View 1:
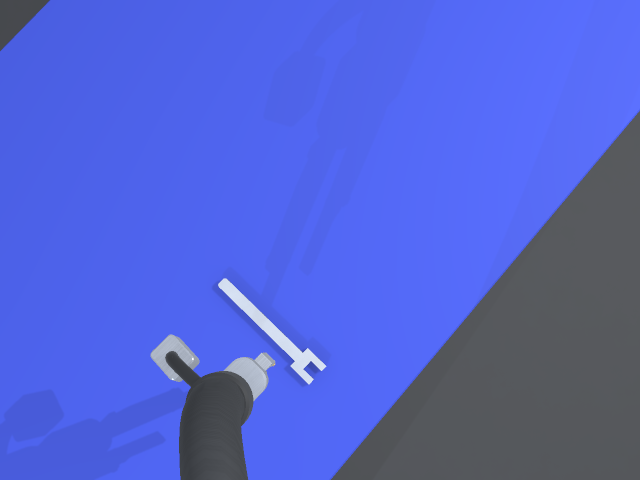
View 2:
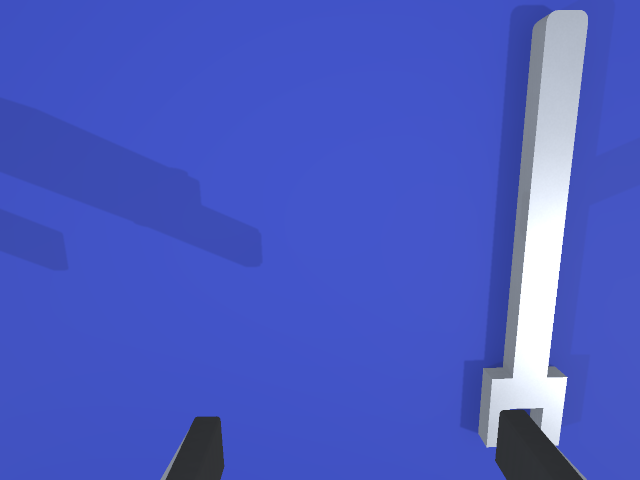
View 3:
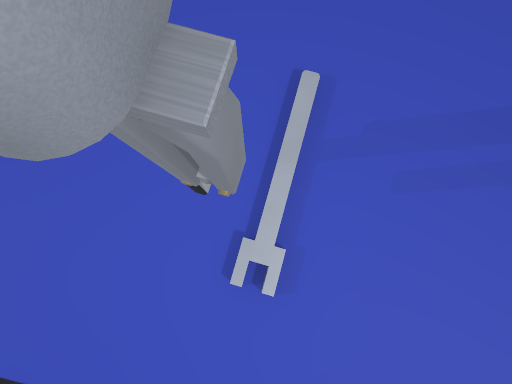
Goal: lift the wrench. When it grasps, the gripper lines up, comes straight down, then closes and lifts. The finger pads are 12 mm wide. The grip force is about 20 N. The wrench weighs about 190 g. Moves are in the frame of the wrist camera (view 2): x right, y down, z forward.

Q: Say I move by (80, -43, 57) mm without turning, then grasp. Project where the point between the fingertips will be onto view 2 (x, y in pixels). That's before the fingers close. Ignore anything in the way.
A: (542, 256)

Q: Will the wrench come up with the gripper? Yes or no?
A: Yes
